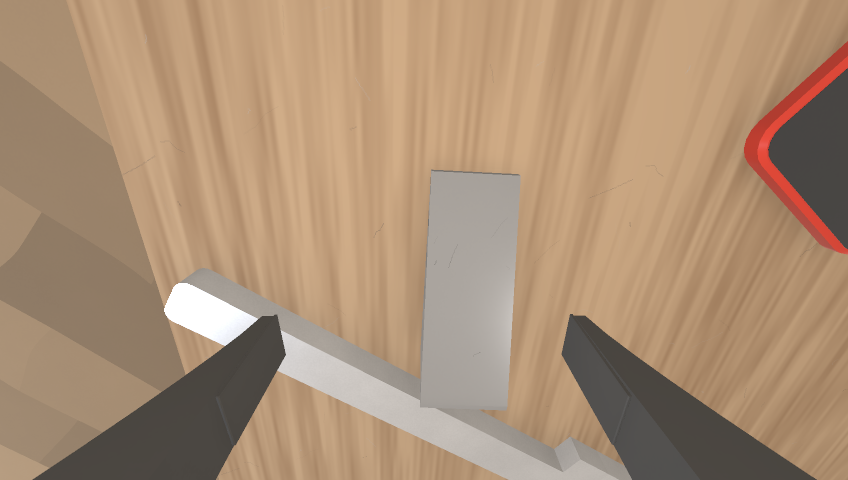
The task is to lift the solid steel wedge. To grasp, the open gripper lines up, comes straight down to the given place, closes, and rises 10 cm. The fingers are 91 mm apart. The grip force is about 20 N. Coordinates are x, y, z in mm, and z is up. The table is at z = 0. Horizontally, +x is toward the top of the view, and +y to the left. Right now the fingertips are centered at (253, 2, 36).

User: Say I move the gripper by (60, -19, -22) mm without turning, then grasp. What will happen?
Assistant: The fingers miss it, and close on air.

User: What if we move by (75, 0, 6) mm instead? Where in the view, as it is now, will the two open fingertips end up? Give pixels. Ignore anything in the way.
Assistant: (207, 65) and (639, 65)

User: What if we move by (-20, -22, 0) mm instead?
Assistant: (356, 381) and (619, 381)

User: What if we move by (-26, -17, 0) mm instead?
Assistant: (344, 394) and (601, 394)

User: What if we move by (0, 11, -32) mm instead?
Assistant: (286, 284) and (506, 284)

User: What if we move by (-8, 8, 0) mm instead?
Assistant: (261, 353) and (537, 353)
